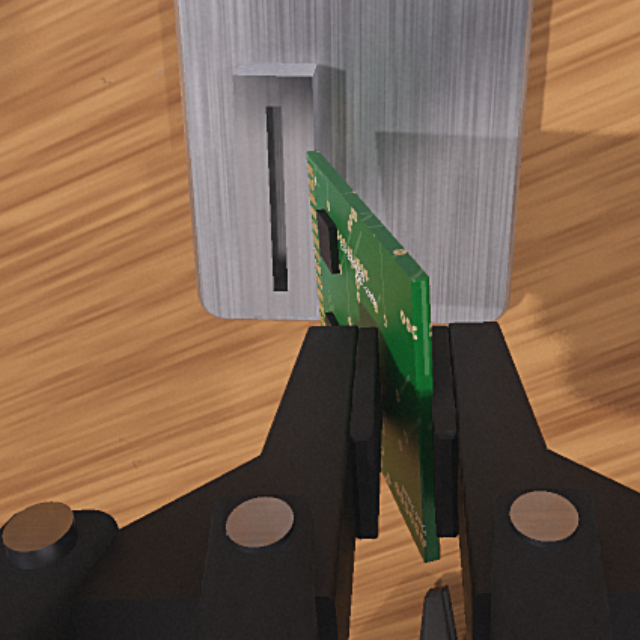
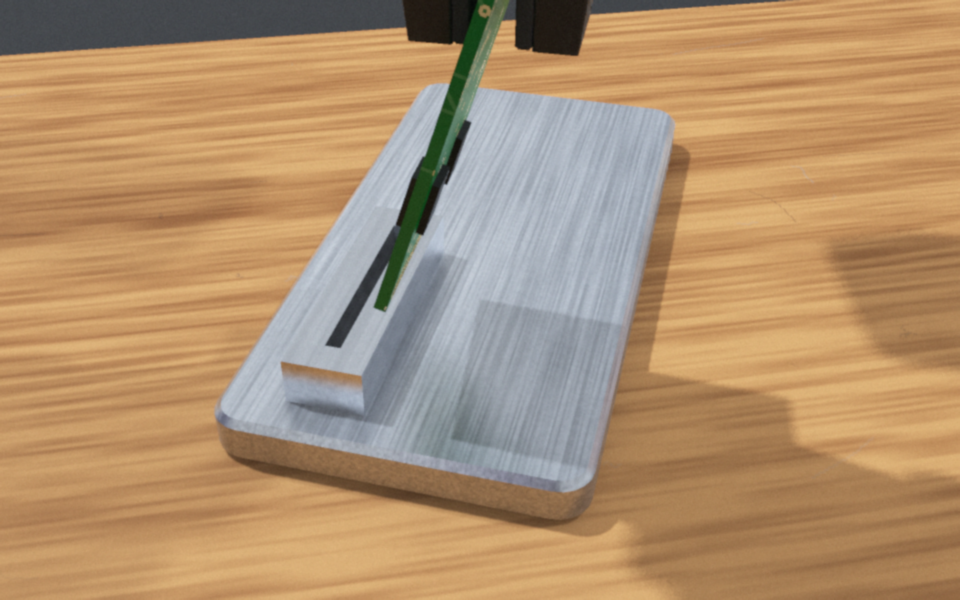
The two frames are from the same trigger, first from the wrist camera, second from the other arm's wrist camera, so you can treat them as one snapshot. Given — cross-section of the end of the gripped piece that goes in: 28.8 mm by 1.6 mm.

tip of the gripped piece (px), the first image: (319, 250)
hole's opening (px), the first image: (277, 202)
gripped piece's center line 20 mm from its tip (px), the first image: (354, 308)
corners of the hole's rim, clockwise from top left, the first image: (265, 106), (281, 106), (288, 291), (273, 290)
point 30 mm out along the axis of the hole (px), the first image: (241, 308)
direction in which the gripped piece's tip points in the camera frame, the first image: [-0.28, -0.27, 0.92]
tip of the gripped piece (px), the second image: (406, 253)
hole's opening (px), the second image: (369, 282)
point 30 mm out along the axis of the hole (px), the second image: (355, 89)
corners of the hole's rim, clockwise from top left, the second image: (393, 225), (407, 227), (340, 348), (324, 345)
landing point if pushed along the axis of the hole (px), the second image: (408, 303)
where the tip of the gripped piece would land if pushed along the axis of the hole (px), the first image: (324, 224)
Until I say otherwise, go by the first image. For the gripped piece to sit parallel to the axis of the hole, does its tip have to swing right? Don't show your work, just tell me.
yes
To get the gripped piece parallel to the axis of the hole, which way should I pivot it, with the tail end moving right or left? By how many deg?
15 degrees left
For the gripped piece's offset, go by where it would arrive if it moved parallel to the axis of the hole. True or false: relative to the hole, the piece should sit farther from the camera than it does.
False
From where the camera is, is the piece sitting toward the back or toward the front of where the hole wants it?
back
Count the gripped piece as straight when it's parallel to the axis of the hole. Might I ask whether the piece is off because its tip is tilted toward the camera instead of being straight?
No
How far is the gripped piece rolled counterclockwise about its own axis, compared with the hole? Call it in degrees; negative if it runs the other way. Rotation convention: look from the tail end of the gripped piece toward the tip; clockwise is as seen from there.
+3
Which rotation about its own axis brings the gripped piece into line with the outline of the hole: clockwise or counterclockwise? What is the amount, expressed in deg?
3 degrees clockwise
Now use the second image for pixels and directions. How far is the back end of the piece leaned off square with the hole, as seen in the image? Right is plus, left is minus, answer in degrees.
18°
